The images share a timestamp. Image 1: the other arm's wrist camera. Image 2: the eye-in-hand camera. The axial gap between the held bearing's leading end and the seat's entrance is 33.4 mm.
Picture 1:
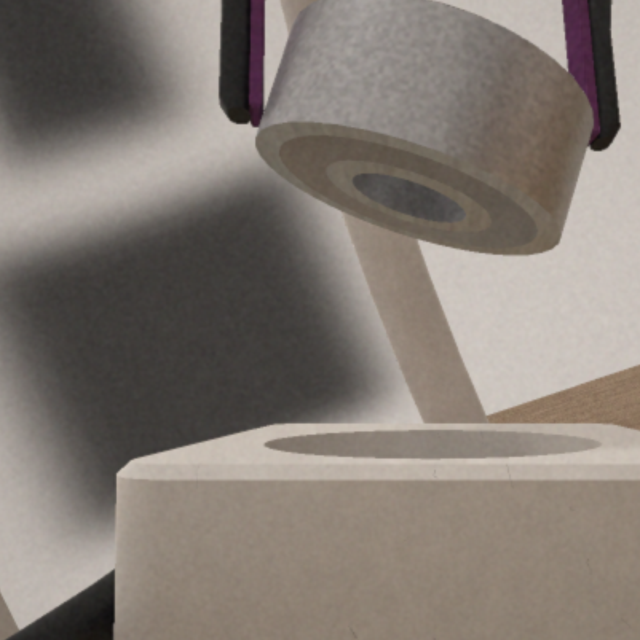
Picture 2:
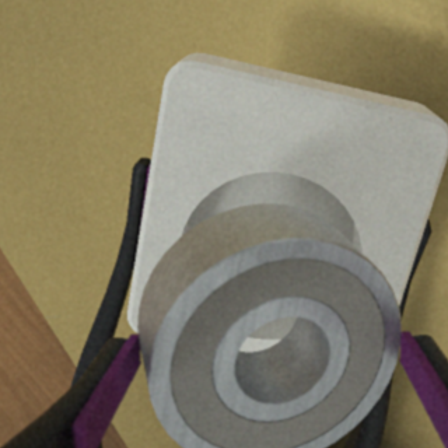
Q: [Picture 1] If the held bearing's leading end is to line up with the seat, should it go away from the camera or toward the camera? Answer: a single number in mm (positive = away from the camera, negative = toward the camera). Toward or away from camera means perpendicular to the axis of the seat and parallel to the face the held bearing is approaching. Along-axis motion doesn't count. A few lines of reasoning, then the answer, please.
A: Picture 1: leading end at (409, 199), seat at (433, 441)
Picture 2: leading end at (256, 313), seat at (270, 260)
Let g be the gap along the axis, d the offset away from picture 1's camera, and s the offset to the right in picture 1
s ≈ -3.4 mm
In picture 1 it looks 33.6 mm out along the axis: 1.0 g + 0.08 d = 33.6
In picture 2 it looks 10.0 mm out along the axis: 0.41 g - 0.9 d + 0.17 s = 10.0
Solving: g = 33.3 mm, d = 3.4 mm
Final answer: -3.4
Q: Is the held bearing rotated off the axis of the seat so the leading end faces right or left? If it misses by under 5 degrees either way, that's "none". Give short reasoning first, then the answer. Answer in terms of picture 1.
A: Leading end at (409, 199)
10 mm back along its center line: (429, 132)
If it were straight, that would be at (409, 128)
The difference has a component of 20.4 px right
At about 7.14 px/mm, that's 20.4 / 7.14 = 2.9 mm
Its back end leans asin(2.9 / 10) = 17° that way, so its leading end points left
Final answer: left
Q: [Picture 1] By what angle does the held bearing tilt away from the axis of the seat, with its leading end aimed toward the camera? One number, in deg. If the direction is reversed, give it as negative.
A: 2
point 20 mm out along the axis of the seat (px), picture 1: (433, 291)
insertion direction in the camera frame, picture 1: [0.00, 1.00, -0.03]
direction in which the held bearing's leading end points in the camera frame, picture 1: [-0.28, 0.96, -0.08]
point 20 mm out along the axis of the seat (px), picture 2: (270, 299)
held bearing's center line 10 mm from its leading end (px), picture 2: (272, 341)
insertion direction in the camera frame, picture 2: [-0.03, -0.35, 0.94]
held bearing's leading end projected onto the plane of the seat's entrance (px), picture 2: (259, 244)
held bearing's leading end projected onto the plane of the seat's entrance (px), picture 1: (408, 439)
